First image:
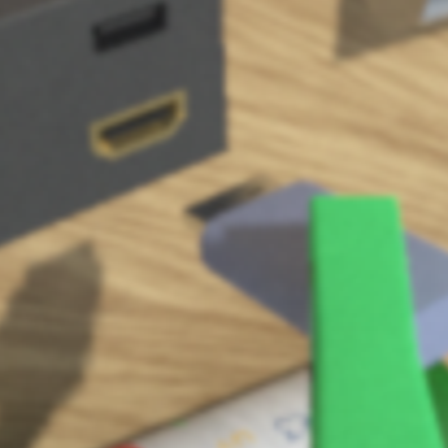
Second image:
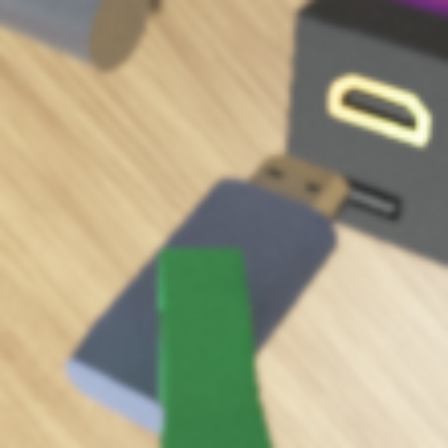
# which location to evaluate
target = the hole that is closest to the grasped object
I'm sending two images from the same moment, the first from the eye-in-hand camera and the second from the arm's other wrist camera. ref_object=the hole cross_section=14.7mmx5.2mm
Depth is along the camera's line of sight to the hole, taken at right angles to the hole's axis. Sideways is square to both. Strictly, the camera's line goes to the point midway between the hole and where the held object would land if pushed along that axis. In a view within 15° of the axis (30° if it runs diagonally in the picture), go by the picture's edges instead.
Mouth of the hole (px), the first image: [139, 127]
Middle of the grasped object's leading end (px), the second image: [309, 173]
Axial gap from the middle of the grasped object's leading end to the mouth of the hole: 23.8 mm
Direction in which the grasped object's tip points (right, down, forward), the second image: [0.59, -0.63, 0.50]
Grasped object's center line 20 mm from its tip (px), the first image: [306, 252]
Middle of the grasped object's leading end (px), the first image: [223, 204]
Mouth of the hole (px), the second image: [379, 107]
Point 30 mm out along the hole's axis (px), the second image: [288, 194]
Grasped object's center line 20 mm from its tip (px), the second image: [236, 264]
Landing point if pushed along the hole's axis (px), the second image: [379, 106]
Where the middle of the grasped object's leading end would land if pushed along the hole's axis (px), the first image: [139, 128]
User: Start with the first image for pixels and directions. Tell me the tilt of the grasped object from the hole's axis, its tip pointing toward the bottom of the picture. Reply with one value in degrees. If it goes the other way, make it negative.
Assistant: 7
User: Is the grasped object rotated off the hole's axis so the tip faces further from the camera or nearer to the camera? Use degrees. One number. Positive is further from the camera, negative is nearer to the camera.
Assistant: 10
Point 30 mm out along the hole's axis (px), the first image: [248, 224]
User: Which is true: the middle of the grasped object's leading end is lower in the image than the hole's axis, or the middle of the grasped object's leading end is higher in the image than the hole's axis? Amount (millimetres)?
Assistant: 0.1 mm lower
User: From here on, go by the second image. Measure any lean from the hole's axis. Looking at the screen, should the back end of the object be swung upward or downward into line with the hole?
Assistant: upward
